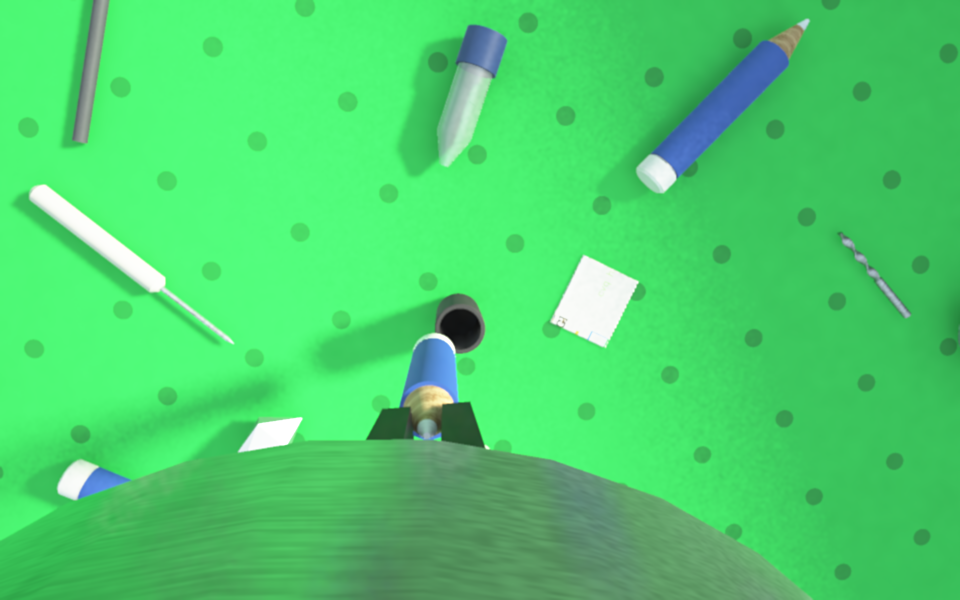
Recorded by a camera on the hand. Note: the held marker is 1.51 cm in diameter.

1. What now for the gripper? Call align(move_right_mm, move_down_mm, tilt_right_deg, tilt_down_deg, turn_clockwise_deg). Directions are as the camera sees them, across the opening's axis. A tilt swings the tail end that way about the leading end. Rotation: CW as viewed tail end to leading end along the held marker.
align(9.6, -7.6, 0, 0, 0)
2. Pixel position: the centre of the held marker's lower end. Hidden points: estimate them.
(434, 353)
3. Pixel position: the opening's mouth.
(460, 329)
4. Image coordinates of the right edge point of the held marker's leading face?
(452, 353)
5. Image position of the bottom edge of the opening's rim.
(460, 349)
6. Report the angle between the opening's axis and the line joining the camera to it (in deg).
9
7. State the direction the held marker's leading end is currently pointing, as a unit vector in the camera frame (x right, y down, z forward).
[-0.05, -0.12, 0.99]
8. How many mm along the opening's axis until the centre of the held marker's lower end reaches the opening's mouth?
Can't tell exactly from nearly end-on: roughly 0 to 14 mm. A look from the side would settle it.
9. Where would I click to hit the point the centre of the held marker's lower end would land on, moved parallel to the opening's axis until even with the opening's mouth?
(434, 349)
